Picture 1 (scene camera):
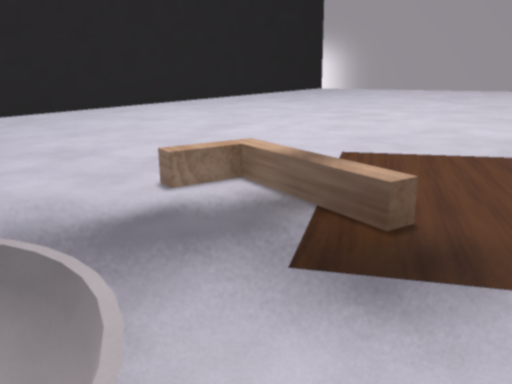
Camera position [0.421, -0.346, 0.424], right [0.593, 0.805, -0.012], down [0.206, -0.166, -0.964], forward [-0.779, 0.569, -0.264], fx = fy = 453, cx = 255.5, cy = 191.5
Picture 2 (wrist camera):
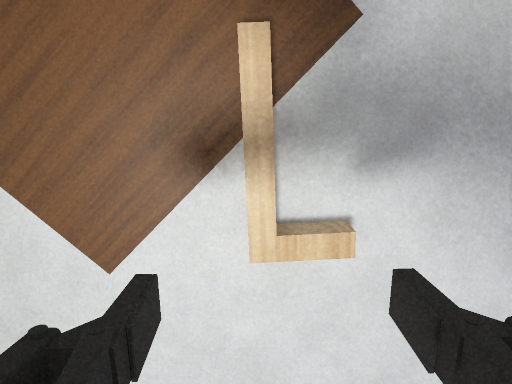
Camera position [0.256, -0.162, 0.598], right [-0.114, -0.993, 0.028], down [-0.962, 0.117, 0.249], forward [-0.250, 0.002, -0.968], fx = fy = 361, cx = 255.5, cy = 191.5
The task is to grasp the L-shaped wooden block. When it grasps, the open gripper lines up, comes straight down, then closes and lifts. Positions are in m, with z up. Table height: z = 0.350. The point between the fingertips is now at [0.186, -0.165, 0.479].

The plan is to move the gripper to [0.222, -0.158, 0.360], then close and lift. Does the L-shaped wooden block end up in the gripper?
Yes.

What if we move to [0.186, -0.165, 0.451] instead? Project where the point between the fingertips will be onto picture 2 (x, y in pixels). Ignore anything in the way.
[270, 261]

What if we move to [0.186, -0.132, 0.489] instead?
[183, 321]
